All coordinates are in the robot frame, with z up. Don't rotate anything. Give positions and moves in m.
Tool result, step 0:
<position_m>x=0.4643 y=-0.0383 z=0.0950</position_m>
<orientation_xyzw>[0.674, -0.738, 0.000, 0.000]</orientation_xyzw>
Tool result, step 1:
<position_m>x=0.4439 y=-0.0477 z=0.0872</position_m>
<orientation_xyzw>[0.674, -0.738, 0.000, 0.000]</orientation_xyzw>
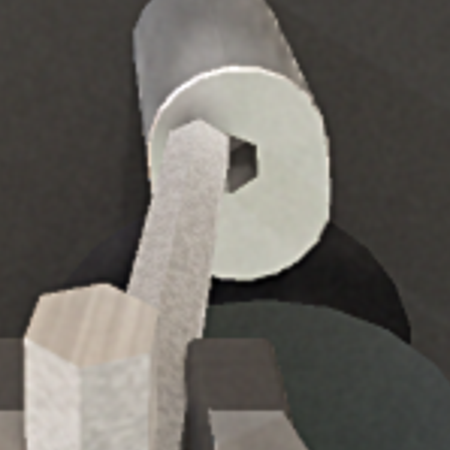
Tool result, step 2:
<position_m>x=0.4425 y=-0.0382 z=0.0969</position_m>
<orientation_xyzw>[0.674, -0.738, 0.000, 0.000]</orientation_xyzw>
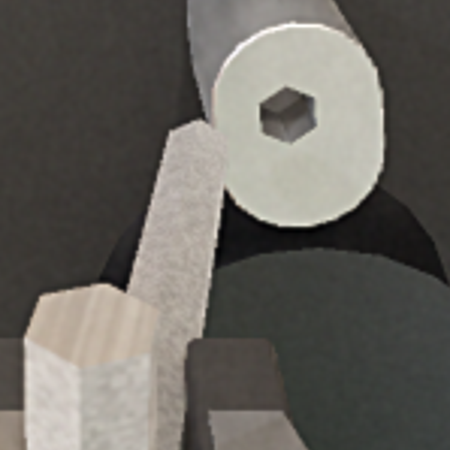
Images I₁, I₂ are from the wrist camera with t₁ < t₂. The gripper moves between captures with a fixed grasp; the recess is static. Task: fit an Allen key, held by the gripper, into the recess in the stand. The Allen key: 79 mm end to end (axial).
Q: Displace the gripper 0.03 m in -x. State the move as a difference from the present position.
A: x=-0.0300 y=0.0000 z=0.0000
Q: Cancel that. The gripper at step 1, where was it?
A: x=0.4439 y=-0.0477 z=0.0872
